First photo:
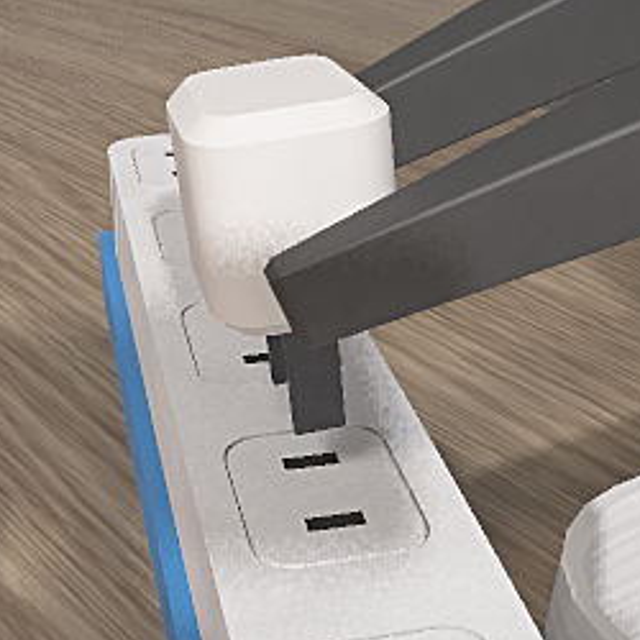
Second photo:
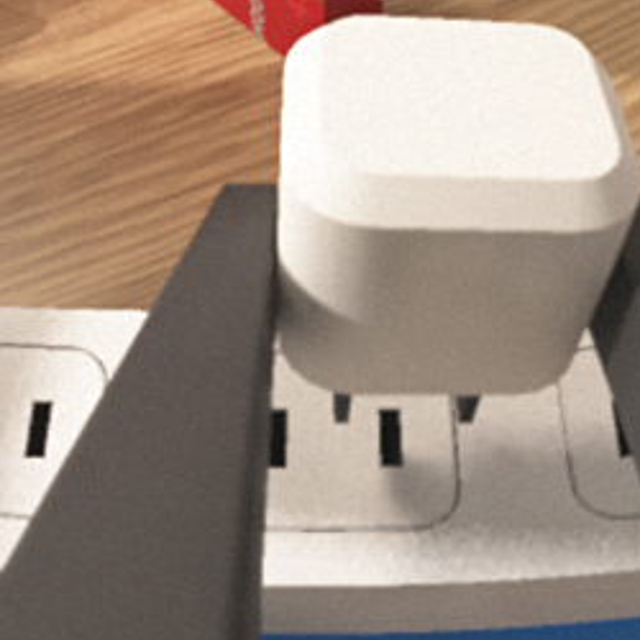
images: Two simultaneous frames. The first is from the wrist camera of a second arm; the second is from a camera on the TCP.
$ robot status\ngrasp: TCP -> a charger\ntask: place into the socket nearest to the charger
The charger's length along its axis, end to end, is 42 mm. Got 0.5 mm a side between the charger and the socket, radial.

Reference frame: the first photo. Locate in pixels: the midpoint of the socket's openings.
x=322, y=490
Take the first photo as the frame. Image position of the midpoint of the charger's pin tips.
x=307, y=403
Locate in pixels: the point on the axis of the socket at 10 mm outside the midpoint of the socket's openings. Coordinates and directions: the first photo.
x=325, y=424
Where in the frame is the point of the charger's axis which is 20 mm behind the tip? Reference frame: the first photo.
x=291, y=260
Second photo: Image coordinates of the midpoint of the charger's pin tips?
x=401, y=400
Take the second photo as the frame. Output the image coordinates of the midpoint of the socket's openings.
x=333, y=437
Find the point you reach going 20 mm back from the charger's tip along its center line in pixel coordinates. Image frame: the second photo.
x=427, y=280
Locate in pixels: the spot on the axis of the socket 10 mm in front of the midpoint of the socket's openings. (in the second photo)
x=334, y=399
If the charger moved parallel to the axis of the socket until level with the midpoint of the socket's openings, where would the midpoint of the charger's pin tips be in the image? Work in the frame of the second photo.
x=395, y=433
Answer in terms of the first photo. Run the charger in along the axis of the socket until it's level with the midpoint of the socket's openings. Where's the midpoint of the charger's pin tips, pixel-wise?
x=306, y=458
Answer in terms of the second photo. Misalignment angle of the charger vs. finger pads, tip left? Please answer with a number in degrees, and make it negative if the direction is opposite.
2
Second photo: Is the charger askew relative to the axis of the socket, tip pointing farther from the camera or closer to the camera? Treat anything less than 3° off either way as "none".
closer
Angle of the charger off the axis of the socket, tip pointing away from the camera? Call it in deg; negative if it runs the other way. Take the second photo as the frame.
-6
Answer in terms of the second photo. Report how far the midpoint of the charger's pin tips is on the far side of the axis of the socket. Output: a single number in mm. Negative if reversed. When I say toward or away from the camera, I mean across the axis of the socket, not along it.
1.2
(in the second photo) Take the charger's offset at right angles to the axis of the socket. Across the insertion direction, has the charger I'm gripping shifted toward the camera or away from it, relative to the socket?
It has shifted away from the camera.
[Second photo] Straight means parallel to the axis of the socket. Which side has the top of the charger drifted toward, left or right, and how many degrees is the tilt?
Right, 2°
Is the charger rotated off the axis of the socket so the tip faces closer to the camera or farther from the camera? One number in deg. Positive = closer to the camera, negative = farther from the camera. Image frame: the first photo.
1
